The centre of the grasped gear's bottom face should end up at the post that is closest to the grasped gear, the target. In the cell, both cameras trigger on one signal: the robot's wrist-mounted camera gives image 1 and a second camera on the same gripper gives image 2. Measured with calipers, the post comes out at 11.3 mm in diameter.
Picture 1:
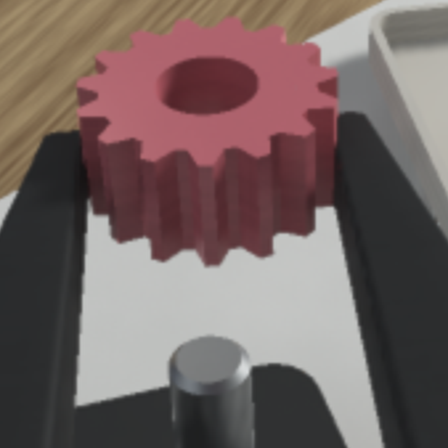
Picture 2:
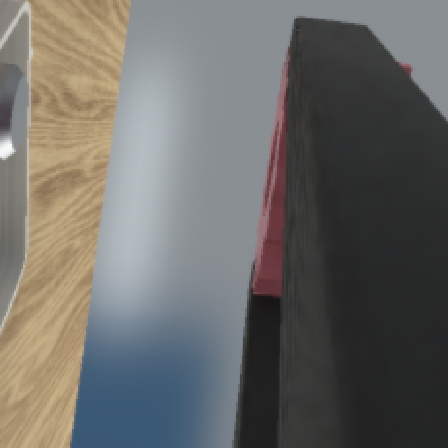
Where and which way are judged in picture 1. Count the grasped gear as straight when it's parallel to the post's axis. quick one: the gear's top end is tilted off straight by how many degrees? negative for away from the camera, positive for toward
+2°

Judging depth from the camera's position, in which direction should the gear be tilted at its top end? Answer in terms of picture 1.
Away from the camera's position

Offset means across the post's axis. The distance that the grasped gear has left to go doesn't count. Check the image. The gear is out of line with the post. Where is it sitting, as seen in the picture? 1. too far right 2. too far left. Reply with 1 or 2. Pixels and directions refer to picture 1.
1

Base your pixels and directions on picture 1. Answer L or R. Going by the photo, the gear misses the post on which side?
R

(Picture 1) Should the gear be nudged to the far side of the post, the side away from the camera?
Yes

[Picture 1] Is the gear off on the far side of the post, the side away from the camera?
No

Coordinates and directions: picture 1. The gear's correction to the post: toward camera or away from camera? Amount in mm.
Away from camera, 1.6 mm.
